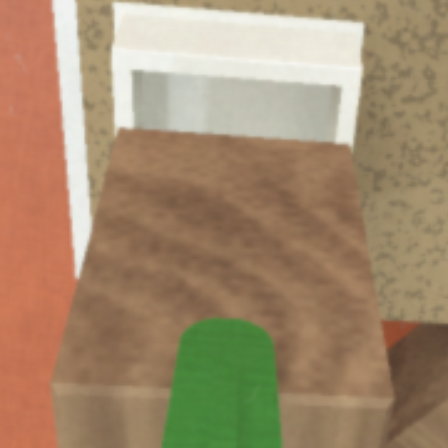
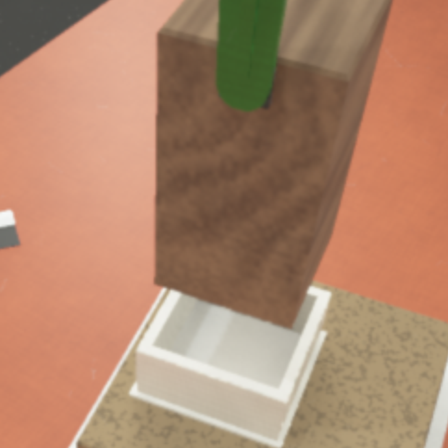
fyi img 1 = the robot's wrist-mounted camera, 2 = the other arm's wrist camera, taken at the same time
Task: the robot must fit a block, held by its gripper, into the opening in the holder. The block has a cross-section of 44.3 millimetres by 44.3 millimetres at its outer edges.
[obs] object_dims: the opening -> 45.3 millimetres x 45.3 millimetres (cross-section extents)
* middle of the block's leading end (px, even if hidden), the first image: (231, 235)
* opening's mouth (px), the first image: (233, 176)
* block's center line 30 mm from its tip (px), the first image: (228, 316)
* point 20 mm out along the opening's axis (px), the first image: (232, 218)
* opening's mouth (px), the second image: (237, 320)
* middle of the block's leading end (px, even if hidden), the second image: (245, 261)
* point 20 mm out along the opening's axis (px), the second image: (243, 278)
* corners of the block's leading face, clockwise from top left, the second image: (207, 202), (328, 238), (288, 328), (158, 285)
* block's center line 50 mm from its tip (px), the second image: (265, 122)
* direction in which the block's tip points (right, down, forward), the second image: [-0.04, 0.58, 0.82]
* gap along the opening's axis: 28 mm
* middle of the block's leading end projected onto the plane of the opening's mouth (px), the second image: (237, 320)
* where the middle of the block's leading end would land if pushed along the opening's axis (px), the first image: (233, 176)
